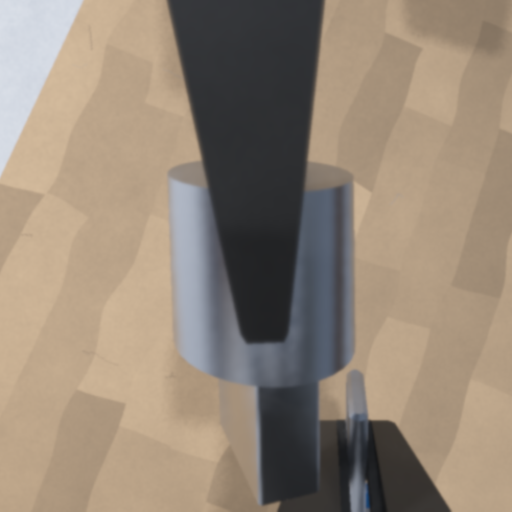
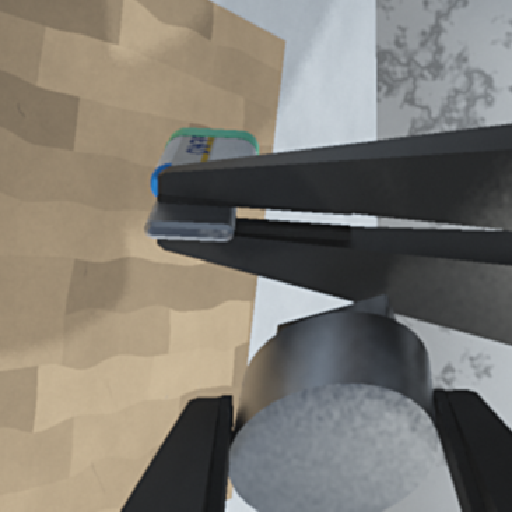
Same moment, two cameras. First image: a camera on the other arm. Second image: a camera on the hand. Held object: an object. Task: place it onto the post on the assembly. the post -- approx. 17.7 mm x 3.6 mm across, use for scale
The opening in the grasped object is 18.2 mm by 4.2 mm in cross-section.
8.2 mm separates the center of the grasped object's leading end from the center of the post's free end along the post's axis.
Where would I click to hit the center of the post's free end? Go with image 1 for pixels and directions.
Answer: (356, 390)
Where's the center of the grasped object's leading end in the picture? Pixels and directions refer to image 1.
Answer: (265, 455)
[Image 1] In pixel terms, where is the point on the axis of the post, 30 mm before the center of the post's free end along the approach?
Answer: (359, 247)
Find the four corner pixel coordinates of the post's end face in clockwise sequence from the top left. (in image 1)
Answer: (350, 369), (359, 369), (363, 413), (354, 413)
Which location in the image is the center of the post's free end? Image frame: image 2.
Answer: (188, 232)
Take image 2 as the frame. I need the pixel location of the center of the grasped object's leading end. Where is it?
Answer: (338, 327)
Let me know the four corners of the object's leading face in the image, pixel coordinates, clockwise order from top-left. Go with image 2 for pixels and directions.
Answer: (276, 324), (387, 292), (400, 331), (290, 362)
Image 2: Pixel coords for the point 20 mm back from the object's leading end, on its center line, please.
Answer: (335, 380)
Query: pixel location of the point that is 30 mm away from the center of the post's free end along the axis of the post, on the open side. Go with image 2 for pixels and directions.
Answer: (169, 296)
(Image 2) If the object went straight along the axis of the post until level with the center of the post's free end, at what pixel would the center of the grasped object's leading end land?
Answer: (335, 309)
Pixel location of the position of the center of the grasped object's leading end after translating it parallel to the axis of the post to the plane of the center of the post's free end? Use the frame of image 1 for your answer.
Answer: (267, 499)
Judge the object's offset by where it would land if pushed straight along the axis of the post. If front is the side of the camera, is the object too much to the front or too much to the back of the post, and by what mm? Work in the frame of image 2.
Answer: Too much to the back, 15.2 mm.
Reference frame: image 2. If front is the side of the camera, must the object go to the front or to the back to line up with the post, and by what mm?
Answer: To the front, 15.2 mm.
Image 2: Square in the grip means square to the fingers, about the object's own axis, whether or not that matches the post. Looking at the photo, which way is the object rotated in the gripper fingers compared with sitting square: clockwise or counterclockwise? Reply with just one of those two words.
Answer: counterclockwise
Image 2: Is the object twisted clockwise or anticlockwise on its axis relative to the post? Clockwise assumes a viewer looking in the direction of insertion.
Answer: anticlockwise
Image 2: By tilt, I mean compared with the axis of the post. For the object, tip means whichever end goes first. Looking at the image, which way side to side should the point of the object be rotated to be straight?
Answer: Left
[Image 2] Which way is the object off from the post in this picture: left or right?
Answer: right
